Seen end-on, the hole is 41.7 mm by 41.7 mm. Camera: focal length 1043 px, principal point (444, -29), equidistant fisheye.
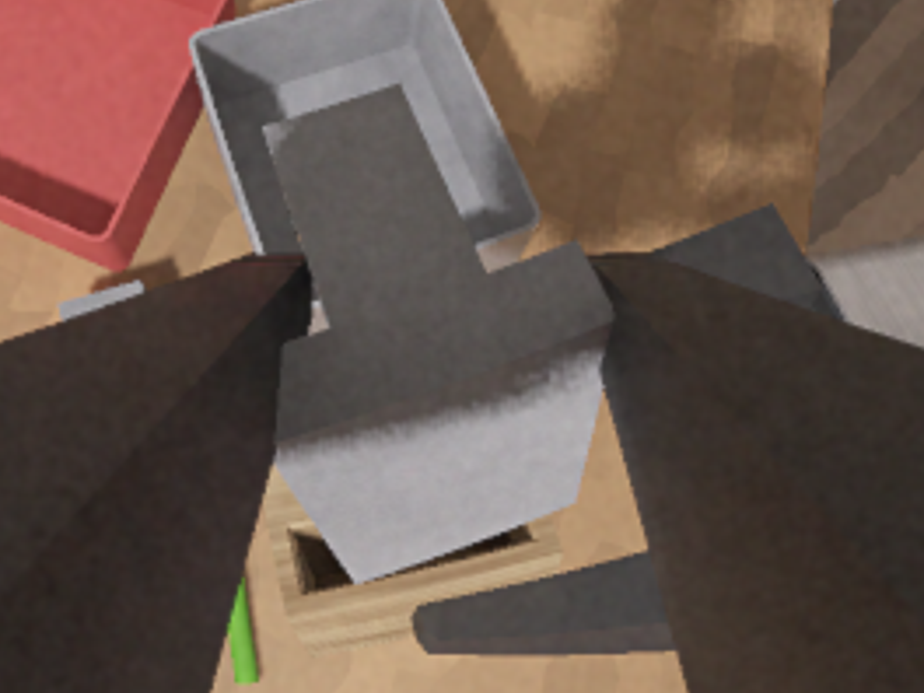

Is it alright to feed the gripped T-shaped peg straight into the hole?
Not yet. Tilt the gripped T-shaped peg's tail end 2 degrees to the right and 7 degrees away from the viewer, pivoting on its tip. Twist it 6 degrees clockwise, as seen from its tail end. Move the gripped T-shaped peg 6.4 mm to the left and 2.0 mm away from the viewer. Then guide it straight in.

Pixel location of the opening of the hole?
(392, 466)

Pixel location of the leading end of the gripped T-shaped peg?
(426, 446)

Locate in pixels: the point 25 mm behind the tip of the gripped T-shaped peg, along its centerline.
(415, 397)

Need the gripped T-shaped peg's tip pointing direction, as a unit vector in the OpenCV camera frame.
[0.05, 0.70, 0.72]

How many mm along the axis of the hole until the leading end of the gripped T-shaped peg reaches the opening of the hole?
11.6 mm

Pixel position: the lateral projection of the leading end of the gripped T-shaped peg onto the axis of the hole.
(388, 440)

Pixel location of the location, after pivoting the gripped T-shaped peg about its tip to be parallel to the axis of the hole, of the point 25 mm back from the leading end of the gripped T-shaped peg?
(419, 380)

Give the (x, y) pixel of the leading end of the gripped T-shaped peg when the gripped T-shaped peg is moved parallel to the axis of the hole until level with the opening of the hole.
(428, 471)
